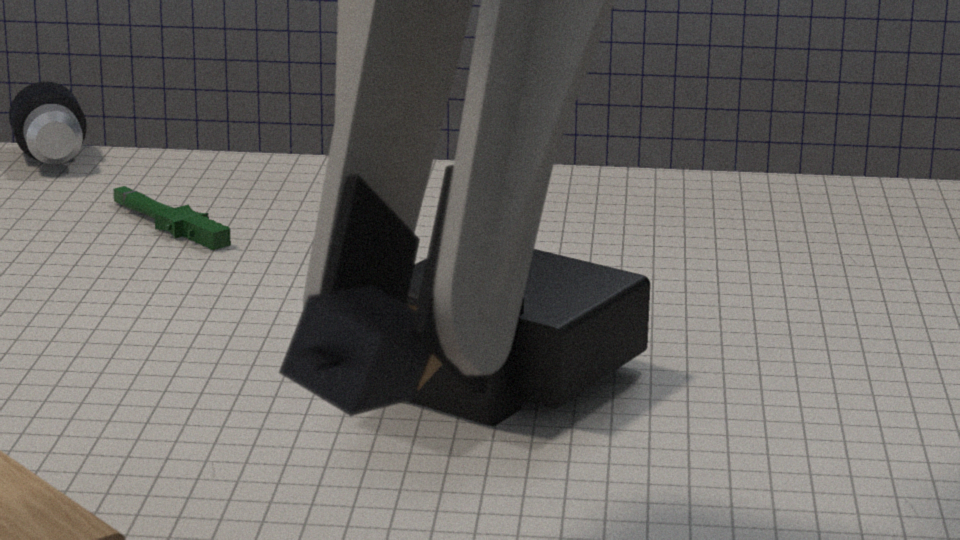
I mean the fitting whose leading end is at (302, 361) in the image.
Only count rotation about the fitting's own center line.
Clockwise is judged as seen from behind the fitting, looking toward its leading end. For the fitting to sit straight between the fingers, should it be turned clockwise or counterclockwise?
clockwise

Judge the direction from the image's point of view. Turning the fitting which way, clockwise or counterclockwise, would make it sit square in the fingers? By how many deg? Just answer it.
counterclockwise, 30°

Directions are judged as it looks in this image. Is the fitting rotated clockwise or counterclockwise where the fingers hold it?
clockwise

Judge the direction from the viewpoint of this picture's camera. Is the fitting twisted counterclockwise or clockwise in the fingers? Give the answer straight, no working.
clockwise
